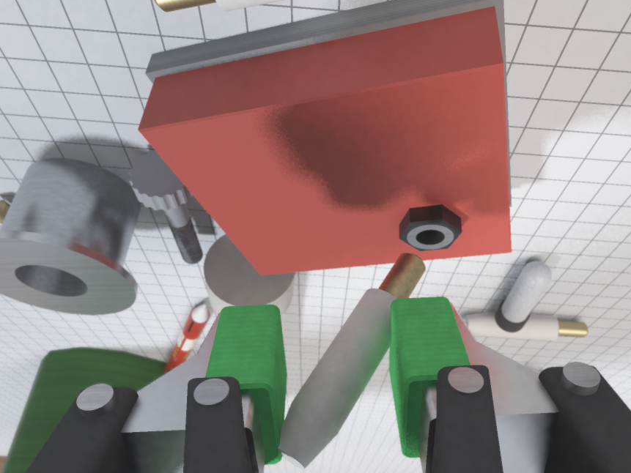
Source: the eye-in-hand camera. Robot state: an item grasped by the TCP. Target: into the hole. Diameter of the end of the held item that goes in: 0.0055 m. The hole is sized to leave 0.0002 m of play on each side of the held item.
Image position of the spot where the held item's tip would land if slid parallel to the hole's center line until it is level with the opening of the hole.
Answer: (413, 219)
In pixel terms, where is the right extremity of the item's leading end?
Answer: (423, 263)
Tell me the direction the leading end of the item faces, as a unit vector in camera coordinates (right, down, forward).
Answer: [0.52, -0.70, 0.48]
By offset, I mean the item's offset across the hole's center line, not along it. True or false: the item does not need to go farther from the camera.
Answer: False
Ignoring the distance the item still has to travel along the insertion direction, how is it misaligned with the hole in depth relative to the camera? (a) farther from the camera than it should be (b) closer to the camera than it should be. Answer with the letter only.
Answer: b
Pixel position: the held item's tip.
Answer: (414, 260)
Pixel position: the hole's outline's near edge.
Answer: (430, 229)
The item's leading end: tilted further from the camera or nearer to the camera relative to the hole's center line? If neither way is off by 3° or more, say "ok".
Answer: Further
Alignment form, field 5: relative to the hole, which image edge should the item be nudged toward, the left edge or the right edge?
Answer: Right edge
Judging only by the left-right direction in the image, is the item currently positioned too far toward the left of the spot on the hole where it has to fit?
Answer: Yes
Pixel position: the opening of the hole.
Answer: (430, 237)
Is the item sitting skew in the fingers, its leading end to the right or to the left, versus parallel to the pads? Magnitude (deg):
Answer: 33.9° right
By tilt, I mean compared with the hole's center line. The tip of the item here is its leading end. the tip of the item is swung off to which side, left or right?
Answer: right
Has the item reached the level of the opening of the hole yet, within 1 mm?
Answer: No
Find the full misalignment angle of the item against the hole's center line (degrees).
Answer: 28.2
